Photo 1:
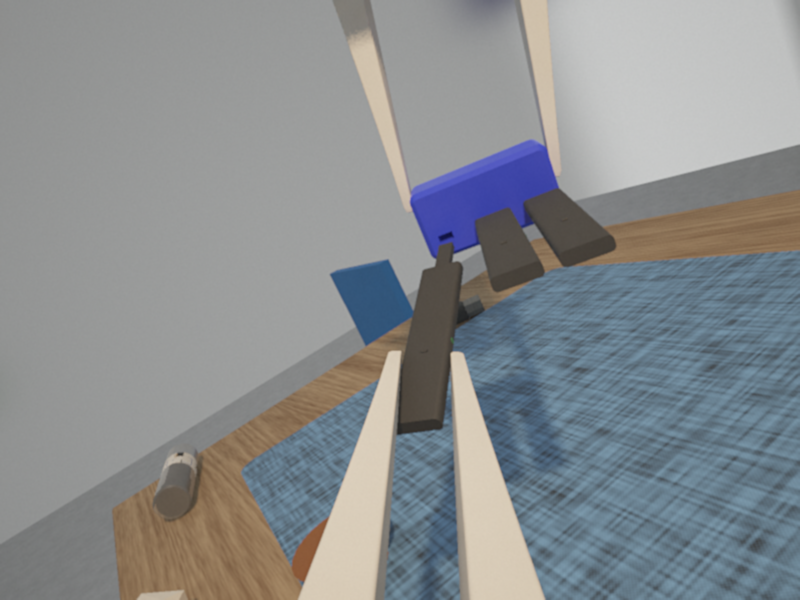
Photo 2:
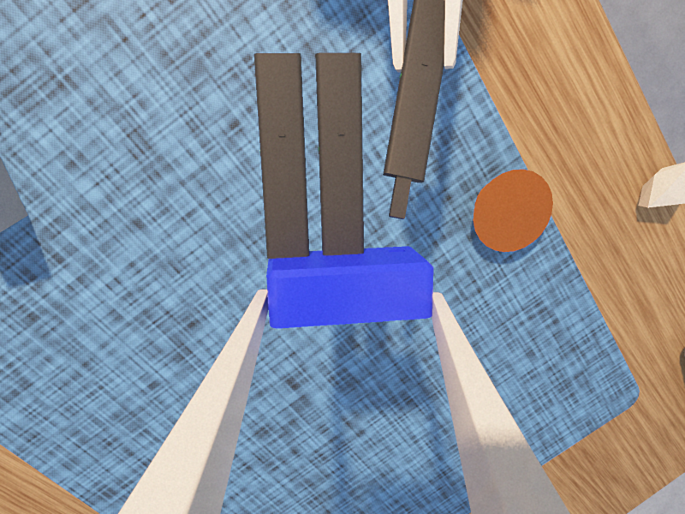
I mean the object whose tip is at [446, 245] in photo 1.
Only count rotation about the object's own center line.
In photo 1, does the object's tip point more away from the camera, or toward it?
Away

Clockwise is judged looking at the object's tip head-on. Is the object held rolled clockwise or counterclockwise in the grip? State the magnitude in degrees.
23 degrees clockwise

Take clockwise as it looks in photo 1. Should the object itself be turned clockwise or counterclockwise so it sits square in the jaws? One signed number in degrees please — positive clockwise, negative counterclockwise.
23
